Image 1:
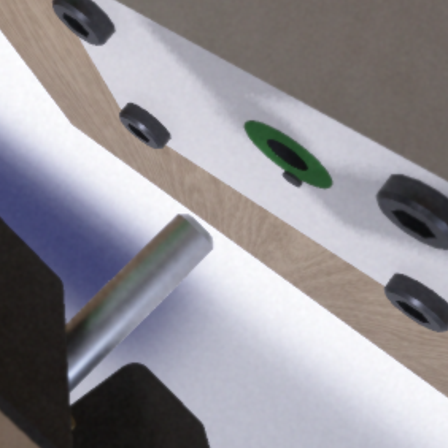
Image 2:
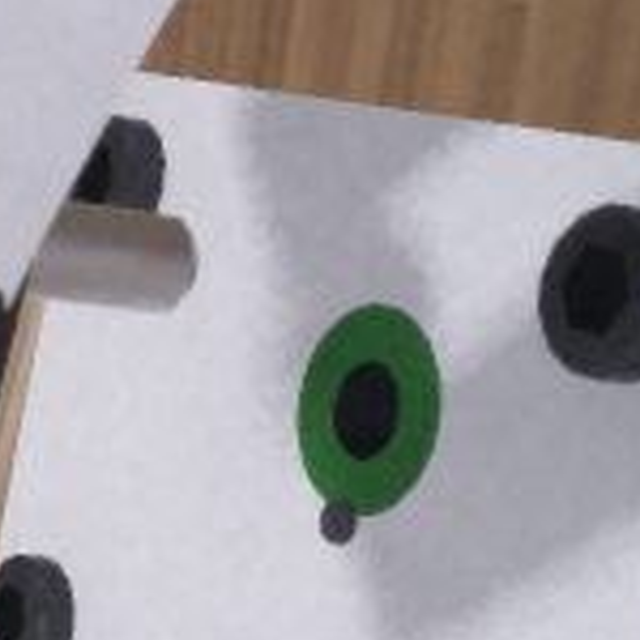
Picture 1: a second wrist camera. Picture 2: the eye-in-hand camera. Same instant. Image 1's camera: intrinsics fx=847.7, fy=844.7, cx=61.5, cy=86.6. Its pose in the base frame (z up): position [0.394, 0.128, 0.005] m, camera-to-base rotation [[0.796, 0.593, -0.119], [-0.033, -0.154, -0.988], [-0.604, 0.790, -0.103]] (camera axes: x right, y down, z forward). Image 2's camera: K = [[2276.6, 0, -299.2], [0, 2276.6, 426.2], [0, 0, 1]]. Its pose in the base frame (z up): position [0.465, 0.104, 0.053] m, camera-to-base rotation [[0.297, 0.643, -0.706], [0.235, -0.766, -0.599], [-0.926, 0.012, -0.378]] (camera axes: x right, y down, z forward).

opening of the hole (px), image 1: (287, 154)
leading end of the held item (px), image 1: (200, 226)
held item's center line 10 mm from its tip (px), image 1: (112, 313)
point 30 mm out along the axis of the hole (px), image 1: (68, 433)
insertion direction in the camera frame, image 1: [0.64, -0.74, 0.19]
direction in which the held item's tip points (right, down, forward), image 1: [0.72, -0.69, 0.10]
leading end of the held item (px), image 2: (181, 267)
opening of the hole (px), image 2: (366, 410)
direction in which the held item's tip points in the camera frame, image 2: [0.96, 0.10, 0.28]
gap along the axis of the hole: 10.6 mm
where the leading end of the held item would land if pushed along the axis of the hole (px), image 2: (388, 296)
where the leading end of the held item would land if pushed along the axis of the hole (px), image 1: (278, 128)

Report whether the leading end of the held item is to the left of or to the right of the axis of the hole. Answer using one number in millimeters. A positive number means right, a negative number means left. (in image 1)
-2.0

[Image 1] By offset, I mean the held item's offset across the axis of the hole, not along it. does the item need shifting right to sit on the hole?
yes

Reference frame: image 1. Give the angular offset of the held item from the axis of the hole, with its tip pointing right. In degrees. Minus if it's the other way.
7

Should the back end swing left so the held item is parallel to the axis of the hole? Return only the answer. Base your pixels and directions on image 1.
no

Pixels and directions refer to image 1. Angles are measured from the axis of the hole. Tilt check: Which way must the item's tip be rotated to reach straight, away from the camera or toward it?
The tip must be rotated 3° away from the camera.

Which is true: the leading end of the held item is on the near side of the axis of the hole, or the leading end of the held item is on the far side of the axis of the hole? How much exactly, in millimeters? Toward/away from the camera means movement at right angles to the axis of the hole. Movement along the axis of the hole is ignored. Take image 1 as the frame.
near side, 4.5 mm

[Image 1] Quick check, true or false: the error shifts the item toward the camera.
True
